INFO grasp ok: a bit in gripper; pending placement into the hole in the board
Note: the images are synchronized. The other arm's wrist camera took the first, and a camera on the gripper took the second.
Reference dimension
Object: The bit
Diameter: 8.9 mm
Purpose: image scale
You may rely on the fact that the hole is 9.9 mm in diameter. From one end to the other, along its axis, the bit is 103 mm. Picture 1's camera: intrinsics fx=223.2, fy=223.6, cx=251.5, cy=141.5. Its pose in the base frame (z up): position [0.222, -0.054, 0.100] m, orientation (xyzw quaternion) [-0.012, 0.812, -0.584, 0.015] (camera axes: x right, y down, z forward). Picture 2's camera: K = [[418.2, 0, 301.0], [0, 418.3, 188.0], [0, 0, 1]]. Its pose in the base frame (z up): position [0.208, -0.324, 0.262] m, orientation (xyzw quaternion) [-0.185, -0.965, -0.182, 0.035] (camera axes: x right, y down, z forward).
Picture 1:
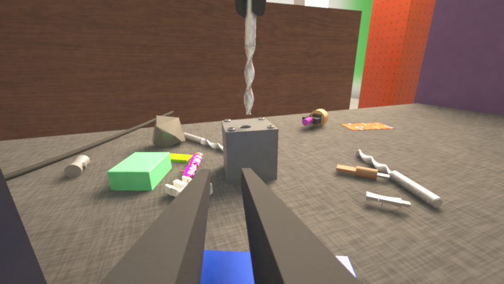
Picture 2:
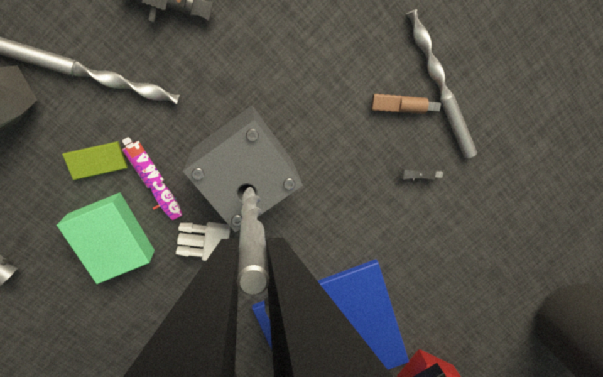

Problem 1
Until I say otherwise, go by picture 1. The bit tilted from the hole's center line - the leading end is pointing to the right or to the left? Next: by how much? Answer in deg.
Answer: 2° left
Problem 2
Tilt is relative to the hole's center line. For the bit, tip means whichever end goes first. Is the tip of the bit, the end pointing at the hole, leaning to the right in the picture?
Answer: No
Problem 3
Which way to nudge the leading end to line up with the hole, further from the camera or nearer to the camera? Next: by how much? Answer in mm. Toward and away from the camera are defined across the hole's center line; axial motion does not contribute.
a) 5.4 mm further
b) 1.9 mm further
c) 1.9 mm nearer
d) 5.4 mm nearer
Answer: c
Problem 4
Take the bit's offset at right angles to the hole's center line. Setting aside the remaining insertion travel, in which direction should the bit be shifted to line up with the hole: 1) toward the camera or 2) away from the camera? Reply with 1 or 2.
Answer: 1
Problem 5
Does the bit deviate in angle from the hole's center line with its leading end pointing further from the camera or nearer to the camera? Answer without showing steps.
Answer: Nearer
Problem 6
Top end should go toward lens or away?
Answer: toward
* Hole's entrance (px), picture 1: (244, 126)
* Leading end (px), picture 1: (248, 114)
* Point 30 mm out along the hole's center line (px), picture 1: (244, 92)
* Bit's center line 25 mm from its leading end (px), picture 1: (249, 85)
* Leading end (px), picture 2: (251, 195)
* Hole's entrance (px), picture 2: (246, 193)
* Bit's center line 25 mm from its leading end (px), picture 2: (251, 207)
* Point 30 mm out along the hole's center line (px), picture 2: (247, 216)
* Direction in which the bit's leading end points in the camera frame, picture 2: [-0.12, -0.21, 0.97]
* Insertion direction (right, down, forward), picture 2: [-0.14, -0.34, 0.93]
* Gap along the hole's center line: 11.1 mm
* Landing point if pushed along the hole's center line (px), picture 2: (250, 188)
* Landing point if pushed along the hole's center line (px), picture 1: (248, 126)
